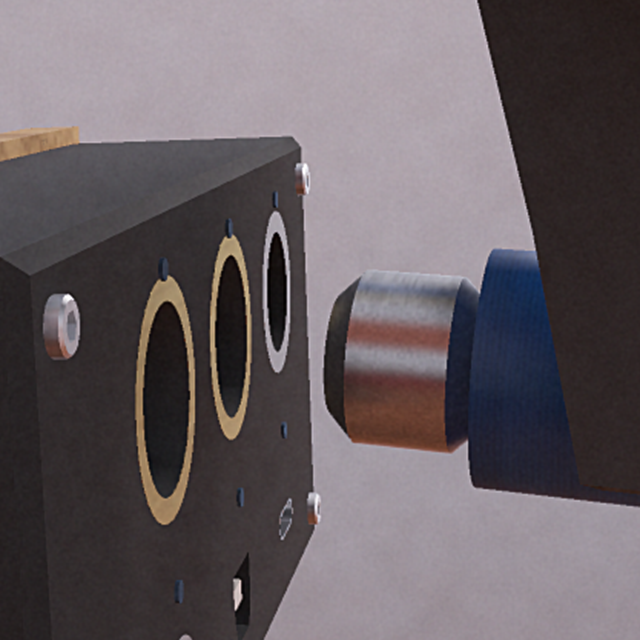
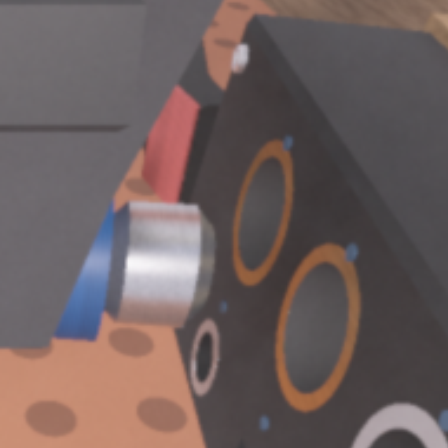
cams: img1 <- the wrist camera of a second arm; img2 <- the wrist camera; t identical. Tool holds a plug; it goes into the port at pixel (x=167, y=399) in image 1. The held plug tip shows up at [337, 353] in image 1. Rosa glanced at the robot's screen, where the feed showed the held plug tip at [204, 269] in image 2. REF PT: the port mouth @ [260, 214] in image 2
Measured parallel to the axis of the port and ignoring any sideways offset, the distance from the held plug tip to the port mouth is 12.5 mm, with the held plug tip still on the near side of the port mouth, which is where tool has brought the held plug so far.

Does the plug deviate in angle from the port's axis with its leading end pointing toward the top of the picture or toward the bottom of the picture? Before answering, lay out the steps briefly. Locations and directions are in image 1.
Leading end at [337, 353]
10 mm back along its center line: [442, 363]
If it were straight, that would be at [443, 353]
The difference has a component of 9.8 px toward the bottom of the picture
At about 10.74 px/mm, that's 9.8 / 10.74 = 0.9 mm
Its tail end leans asin(0.9 / 10) = 5° that way, so its leading end points toward the top of the picture
Answer: Up
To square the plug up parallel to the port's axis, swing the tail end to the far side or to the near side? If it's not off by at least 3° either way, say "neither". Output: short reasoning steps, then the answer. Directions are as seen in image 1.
Leading end at [337, 353]
10 mm back along its center line: [442, 363]
If it were straight, that would be at [443, 353]
The difference has a component of 0.5 px to the near side
At about 0.71 px/mm, that's 0.5 / 0.71 = 0.7 mm
Its tail end leans asin(0.7 / 10) = 4° that way, so its leading end points to the far side
Answer: Far side
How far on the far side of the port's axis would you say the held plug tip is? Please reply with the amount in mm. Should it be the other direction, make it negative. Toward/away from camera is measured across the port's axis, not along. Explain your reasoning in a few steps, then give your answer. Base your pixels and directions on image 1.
Image 1: leading end at [337, 353], port at [167, 399]
Image 2: leading end at [204, 269], port at [260, 214]
Let g be the gap along the axis, d the offset away from image 1's camera, and s the offset downward in image 1
s ≈ -4.1 mm
In image 1 it looks 16.2 mm out along the axis: 0.97 g + 0.24 d = 16.2
In image 2 it looks 7.7 mm across the axis (down is positive): 0.65 d + 0.76 s = 7.7
Solving: g = 12.6 mm, d = 16.6 mm
Answer: 16.6
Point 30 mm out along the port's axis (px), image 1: [523, 401]
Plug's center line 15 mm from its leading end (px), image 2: [95, 261]
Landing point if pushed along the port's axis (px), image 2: [291, 276]
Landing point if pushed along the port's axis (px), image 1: [208, 353]
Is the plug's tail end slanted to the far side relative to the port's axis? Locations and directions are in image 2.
Yes
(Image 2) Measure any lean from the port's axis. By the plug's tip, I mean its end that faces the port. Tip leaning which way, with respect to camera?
Toward the camera.
